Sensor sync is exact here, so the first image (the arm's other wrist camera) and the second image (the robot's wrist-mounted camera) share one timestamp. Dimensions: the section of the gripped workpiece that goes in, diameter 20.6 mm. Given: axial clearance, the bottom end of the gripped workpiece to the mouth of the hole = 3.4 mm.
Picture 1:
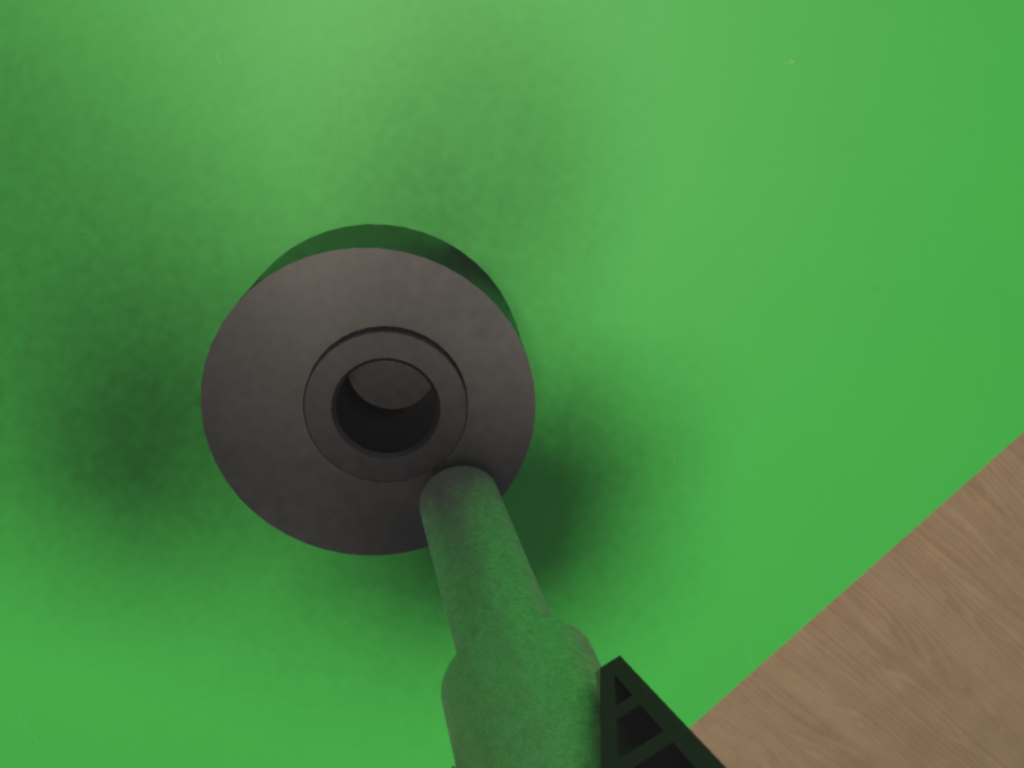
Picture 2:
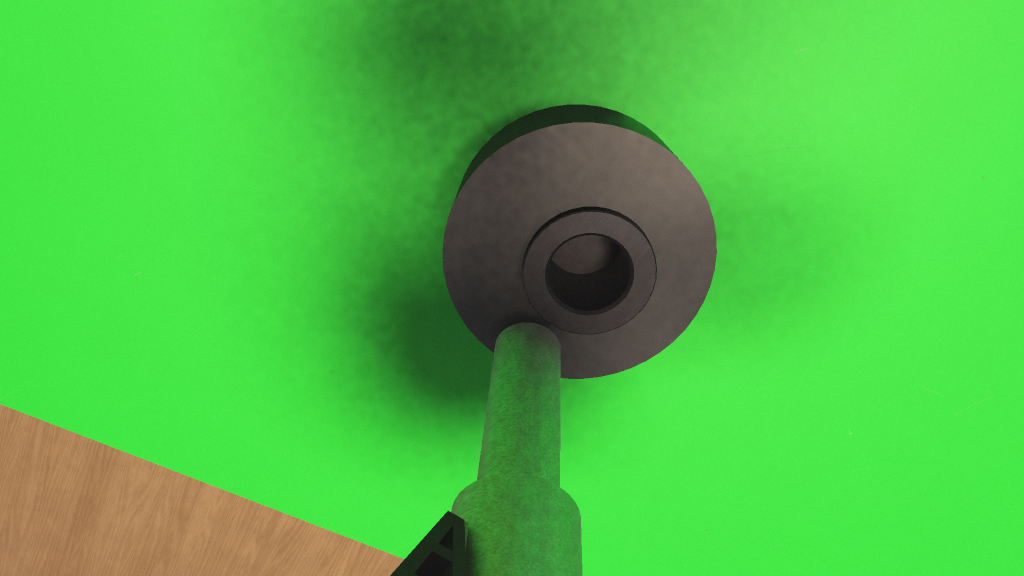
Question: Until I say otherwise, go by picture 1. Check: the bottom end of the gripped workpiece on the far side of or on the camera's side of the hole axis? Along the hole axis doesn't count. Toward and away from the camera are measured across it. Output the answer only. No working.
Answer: far side

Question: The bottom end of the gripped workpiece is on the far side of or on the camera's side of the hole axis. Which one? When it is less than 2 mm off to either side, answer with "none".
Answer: far side

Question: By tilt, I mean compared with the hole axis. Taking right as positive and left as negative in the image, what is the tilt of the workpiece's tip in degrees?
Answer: -9°

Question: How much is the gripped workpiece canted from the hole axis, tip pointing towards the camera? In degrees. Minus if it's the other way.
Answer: 4

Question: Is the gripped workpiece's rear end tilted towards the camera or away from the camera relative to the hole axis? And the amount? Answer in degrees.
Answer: away, 4°

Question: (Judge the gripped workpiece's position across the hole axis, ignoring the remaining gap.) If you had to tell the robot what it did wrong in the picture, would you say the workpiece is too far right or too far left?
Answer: I'd say it's too far right.

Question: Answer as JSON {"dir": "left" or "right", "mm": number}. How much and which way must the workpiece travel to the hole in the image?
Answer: {"dir": "left", "mm": 19}
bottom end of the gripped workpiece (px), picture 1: (459,500)
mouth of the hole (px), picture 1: (386,409)
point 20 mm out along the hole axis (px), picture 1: (381,441)
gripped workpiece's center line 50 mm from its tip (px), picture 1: (502,630)
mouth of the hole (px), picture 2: (589,275)
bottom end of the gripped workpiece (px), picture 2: (527,349)
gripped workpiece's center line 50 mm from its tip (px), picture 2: (519,471)
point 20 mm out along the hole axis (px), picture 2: (595,302)
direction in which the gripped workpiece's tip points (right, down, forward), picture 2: [0.06, -0.54, 0.84]
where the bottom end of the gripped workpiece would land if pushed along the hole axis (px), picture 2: (527,344)
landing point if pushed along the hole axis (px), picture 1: (458,494)

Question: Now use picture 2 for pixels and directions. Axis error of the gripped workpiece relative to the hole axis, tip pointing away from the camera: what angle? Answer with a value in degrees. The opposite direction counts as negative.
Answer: -9

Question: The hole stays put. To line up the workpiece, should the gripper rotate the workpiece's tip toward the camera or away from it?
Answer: Rotate the tip 9° away from the camera.
